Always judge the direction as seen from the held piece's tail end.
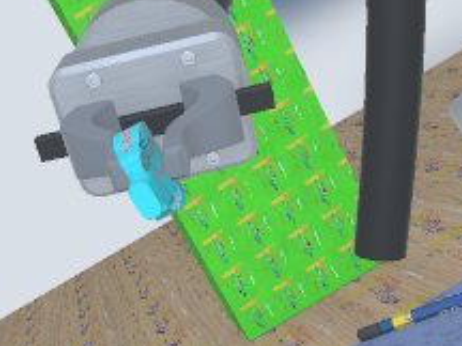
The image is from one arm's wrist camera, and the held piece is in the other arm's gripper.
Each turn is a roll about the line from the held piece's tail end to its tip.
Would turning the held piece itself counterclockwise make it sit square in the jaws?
Yes
